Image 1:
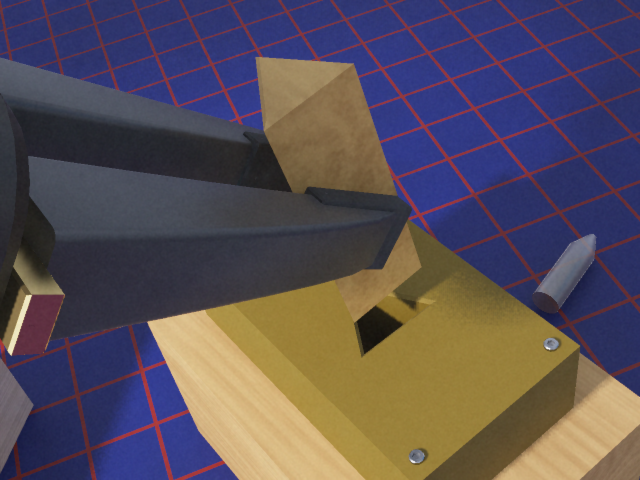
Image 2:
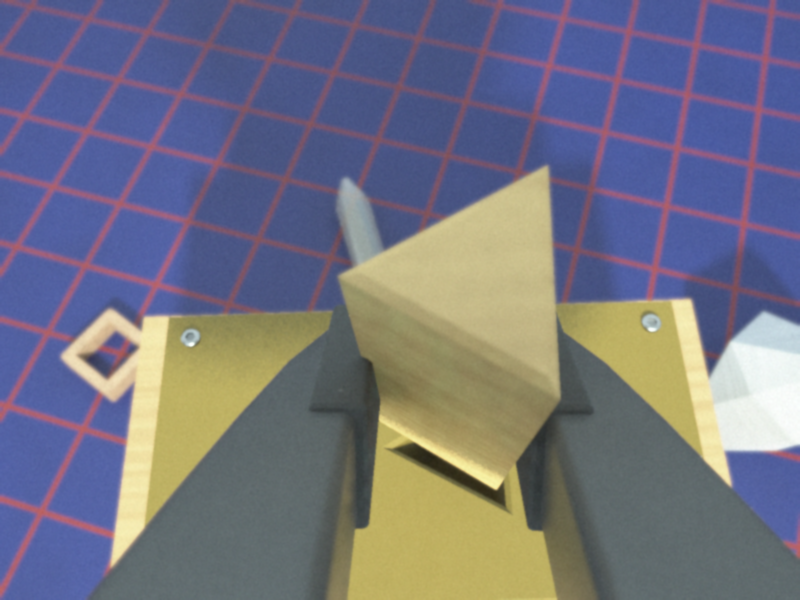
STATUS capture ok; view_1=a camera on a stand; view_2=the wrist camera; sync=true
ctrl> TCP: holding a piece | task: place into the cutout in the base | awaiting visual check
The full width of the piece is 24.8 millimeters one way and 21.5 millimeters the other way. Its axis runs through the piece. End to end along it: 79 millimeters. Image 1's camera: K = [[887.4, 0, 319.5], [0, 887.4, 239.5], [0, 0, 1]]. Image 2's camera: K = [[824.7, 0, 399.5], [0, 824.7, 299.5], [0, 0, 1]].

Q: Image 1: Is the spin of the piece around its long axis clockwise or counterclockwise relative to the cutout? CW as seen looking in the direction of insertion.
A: Clockwise

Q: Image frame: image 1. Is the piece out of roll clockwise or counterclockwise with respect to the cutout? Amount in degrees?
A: Clockwise, 2°

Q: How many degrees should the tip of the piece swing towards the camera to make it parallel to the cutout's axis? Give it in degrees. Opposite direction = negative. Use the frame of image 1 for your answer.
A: 4

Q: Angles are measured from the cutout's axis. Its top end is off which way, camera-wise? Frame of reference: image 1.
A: Toward the camera.

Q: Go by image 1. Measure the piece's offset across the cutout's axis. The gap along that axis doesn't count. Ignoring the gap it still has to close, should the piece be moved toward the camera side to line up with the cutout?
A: Yes

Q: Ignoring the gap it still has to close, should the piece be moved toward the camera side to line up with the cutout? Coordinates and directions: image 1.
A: Yes

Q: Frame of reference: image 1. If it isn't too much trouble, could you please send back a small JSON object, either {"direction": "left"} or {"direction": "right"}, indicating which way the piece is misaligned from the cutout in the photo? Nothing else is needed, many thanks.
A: {"direction": "left"}

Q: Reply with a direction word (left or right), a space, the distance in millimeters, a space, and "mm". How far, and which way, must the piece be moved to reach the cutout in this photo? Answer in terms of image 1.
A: right 1 mm
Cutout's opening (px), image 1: (380, 312)
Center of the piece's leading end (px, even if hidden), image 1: (373, 282)
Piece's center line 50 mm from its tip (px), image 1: (325, 167)
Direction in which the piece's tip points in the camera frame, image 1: [0.28, 0.59, 0.76]
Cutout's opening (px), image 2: (464, 444)
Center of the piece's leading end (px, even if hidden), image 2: (456, 422)
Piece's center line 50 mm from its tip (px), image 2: (468, 351)
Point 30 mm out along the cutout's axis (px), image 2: (474, 388)
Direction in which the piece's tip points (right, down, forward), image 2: [0.03, 0.33, 0.94]
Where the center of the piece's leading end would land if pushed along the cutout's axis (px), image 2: (453, 442)
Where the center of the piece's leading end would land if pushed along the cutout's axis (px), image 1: (377, 307)
